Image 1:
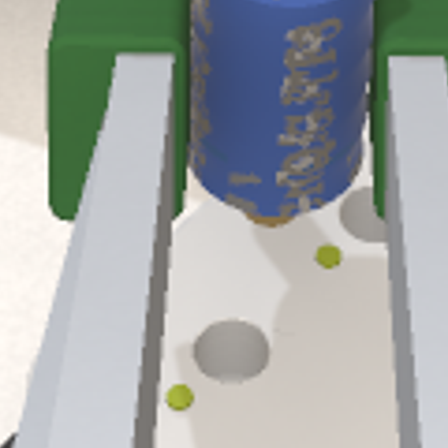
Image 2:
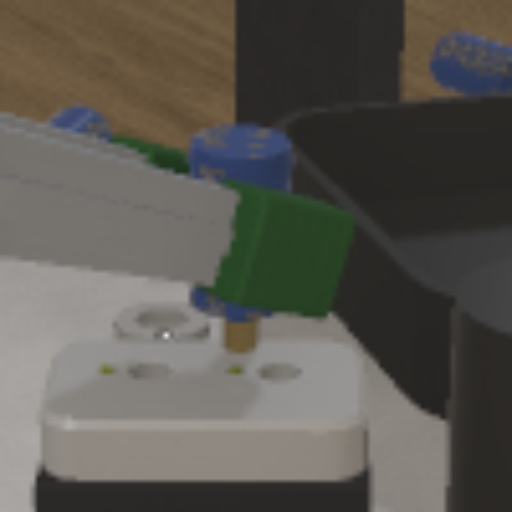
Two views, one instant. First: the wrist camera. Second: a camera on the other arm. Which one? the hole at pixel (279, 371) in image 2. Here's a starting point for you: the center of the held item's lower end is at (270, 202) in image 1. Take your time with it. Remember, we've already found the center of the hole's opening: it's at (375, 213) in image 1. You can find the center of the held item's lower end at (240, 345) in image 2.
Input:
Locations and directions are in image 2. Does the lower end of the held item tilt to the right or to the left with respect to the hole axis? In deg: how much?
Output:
1° left
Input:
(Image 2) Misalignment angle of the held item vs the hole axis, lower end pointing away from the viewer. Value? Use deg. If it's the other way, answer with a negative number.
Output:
2
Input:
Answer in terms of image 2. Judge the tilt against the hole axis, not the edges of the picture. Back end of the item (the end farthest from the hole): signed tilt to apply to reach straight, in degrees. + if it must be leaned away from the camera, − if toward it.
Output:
2°
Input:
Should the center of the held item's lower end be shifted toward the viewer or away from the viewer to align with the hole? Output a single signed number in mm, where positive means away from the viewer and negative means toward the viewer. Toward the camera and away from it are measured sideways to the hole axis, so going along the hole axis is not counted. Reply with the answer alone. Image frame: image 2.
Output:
-6
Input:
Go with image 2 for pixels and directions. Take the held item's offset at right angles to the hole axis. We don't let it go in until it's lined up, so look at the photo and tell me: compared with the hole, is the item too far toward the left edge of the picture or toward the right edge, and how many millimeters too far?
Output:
Toward the left edge, 5 mm
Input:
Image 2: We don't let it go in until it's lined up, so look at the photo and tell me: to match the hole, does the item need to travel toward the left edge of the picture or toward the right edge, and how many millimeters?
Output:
Toward the right edge, 5 mm
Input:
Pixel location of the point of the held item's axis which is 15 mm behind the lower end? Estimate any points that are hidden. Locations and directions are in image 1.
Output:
(279, 73)
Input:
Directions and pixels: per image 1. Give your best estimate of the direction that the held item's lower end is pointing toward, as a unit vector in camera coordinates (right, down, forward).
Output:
[-0.06, 0.79, 0.61]
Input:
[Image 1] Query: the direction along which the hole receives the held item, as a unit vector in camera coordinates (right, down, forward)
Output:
[-0.03, 0.80, 0.60]
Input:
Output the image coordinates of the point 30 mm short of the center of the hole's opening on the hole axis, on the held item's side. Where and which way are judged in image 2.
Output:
(279, 156)
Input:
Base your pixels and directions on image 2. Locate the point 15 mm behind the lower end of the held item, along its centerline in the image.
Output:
(240, 242)
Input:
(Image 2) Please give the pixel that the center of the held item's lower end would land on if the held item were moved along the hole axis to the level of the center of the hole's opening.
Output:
(240, 352)
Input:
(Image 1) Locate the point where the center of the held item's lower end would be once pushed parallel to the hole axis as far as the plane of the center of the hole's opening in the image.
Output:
(270, 211)
